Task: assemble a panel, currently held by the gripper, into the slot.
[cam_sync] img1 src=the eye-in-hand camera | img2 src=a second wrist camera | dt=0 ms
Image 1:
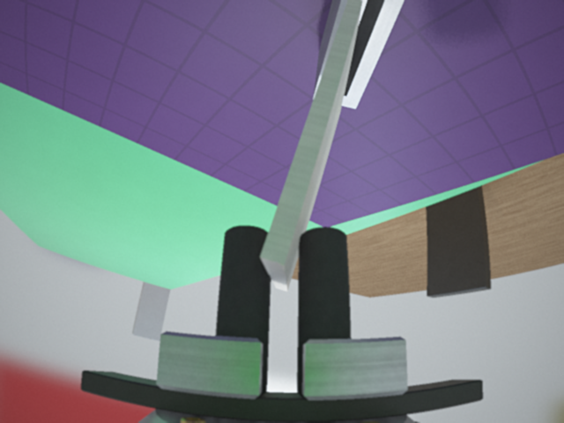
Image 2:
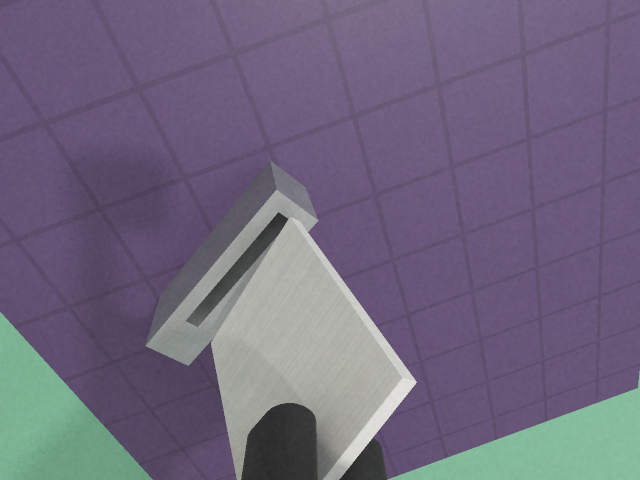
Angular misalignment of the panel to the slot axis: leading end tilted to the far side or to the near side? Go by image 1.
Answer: near side

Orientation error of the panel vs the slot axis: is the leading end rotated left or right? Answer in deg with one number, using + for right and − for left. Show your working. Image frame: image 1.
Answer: Leading end at (344, 64)
50 mm back along its center line: (312, 170)
If it were straight, that would be at (339, 168)
The difference has a component of 27.1 px left
At about 3.2 px/mm, that's 27.1 / 3.2 = 8.5 mm
Its tail end leans asin(8.5 / 50) = 10° that way, so its leading end points right
=> 10

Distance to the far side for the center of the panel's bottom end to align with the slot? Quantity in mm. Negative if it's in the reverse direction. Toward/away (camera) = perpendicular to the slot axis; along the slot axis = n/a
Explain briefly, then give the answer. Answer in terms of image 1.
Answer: Image 1: leading end at (344, 64), slot at (360, 43)
Image 2: leading end at (253, 283), slot at (236, 272)
Let g be the gap along the axis, d the offset away from image 1's camera, and s the offset to the right in image 1
s ≈ -6.4 mm
In image 1 it looks 8.4 mm out along the axis: 0.58 g + 0.82 d + 0.03 s = 8.4
In image 2 it looks 4.5 mm out along the axis: 0.52 g - 0.8 d - 0.29 s = 4.5
Solving: g = 10.2 mm, d = 3.3 mm
=> -3.3

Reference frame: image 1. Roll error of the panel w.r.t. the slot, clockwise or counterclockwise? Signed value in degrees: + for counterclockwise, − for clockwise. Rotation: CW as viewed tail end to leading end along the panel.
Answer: 7
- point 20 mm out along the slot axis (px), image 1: (360, 73)
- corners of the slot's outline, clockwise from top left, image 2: (278, 212), (290, 220), (197, 327), (185, 320)
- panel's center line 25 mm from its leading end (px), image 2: (268, 321)
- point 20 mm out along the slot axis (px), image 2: (235, 300)
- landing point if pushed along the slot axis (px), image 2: (253, 270)
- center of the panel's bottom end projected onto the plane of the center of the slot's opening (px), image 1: (344, 49)
